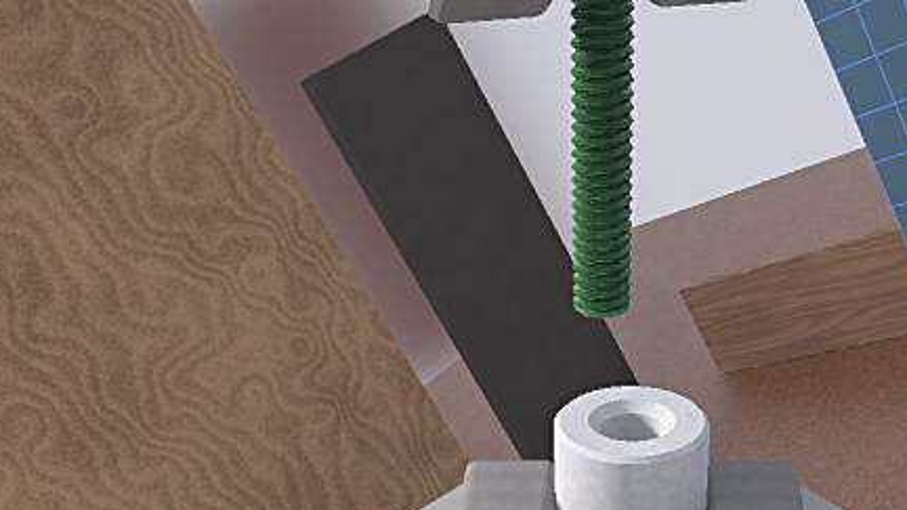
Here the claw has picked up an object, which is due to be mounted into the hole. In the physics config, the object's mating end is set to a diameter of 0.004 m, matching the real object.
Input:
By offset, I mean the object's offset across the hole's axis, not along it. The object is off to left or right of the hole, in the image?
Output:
Left
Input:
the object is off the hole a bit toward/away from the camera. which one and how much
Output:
toward, 3.2 mm
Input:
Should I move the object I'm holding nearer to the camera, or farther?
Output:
I should move it farther.
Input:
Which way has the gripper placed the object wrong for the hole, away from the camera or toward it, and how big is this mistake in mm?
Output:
Toward the camera, 3.2 mm.
